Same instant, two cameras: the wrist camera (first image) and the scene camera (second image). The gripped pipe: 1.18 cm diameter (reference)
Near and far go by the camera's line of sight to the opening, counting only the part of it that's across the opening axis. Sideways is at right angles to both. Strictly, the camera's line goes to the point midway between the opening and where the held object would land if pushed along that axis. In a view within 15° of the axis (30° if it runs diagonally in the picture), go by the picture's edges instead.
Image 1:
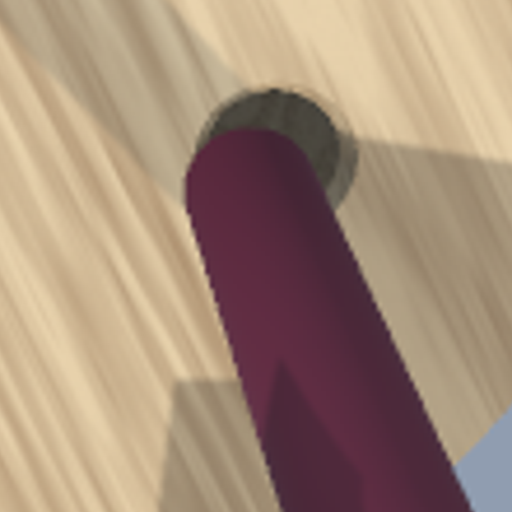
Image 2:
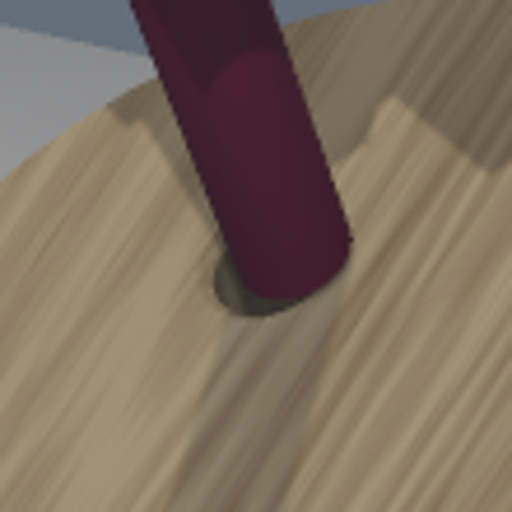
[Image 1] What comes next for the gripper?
Shift the gripped pipe 3 mm right and 1 mm to the near side. Then guide it straight in.
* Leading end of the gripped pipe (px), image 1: (249, 190)
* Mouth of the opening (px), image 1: (275, 159)
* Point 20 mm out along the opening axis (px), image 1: (332, 291)
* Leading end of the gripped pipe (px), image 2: (294, 252)
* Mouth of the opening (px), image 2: (267, 260)
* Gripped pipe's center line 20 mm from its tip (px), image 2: (244, 118)
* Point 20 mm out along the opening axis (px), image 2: (216, 128)
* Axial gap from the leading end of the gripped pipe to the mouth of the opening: 1 mm
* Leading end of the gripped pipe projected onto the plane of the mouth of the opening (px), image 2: (297, 261)
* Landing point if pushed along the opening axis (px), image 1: (246, 181)
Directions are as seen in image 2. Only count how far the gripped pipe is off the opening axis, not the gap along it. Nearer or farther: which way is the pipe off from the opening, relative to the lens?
Nearer
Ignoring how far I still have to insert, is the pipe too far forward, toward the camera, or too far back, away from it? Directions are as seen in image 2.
It's too far forward.
